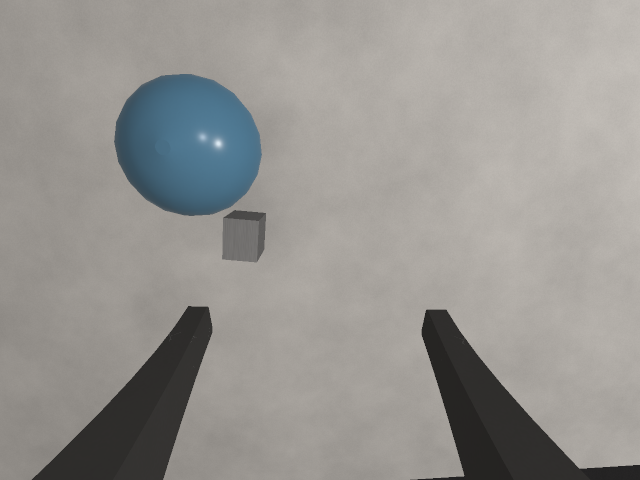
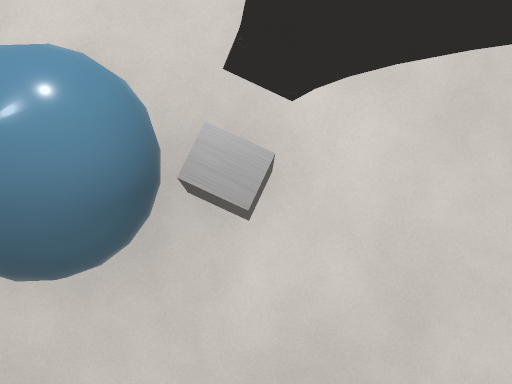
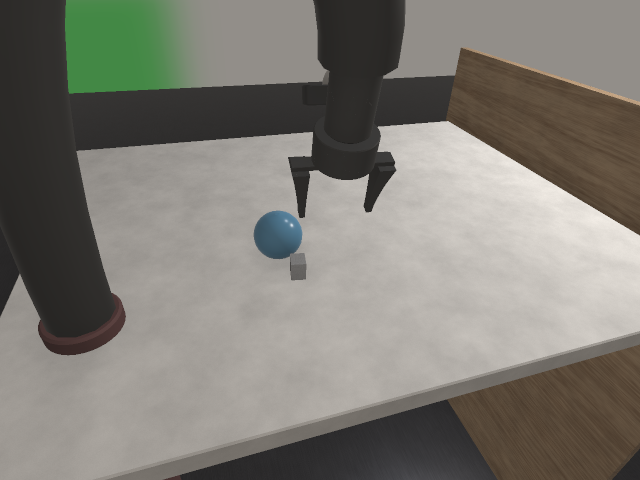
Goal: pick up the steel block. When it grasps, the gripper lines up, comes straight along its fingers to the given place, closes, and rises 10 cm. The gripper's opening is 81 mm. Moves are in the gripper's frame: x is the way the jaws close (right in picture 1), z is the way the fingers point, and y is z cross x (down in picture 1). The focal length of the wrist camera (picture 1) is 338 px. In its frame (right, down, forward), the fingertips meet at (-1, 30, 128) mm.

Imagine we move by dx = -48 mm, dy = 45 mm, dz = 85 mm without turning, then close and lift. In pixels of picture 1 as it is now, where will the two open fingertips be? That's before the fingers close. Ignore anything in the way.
(183, 279) and (305, 281)

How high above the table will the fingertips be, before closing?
12 mm

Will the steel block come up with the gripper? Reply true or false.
false

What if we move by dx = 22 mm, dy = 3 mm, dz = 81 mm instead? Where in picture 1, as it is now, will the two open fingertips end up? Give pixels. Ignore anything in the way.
(287, 227) and (423, 229)

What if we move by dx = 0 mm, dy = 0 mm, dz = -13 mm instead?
(199, 344) and (433, 347)
